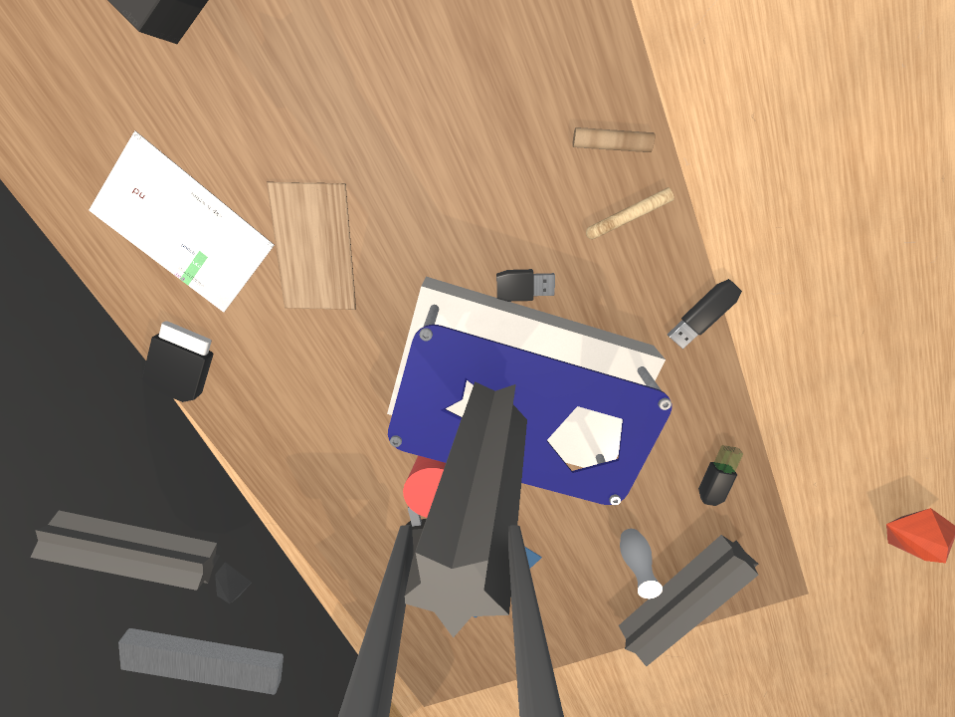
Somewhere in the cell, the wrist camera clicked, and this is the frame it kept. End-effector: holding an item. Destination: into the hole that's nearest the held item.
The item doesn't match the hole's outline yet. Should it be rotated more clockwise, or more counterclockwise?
It should be rotated more clockwise.
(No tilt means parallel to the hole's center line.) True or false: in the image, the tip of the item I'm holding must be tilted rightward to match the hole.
False
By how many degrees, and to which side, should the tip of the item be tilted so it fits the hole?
7° to the left
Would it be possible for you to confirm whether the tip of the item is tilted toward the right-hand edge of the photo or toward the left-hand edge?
It is tilted toward the right-hand edge.
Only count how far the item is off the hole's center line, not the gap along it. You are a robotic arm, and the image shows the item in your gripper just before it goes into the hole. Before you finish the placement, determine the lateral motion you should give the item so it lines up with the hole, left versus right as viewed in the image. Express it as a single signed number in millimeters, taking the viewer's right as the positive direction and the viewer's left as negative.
-8.3 mm
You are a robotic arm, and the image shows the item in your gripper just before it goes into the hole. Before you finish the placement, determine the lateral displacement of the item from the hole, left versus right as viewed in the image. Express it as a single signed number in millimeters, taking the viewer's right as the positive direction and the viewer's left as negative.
+8.3 mm
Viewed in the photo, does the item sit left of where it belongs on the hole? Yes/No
No
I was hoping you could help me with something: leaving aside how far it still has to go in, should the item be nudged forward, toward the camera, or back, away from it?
back
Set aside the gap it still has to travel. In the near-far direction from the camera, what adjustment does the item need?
Move it farther from the camera.
